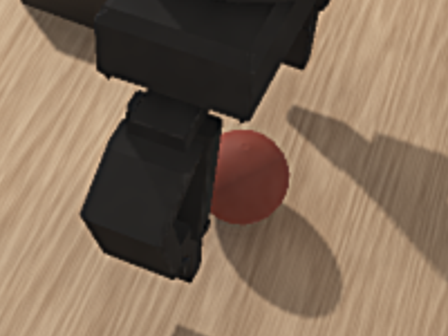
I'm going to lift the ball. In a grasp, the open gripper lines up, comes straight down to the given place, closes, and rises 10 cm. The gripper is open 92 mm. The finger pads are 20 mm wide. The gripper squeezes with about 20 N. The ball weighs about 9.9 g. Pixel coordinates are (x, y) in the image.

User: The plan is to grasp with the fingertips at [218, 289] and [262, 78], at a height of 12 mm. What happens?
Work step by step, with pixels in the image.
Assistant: Way in: clear.
The fingers overlap it by 19 mm from their tips.
Width at the pads: 31 mm
Once gripped, the pads press on it head-on.
Weight: about 9.9 g
Center of mass: [241, 177], 0 mm horizontally from the middle of where it's gripped
The pads can hold that.
Answer: It's held firmly, and lifts cleanly.
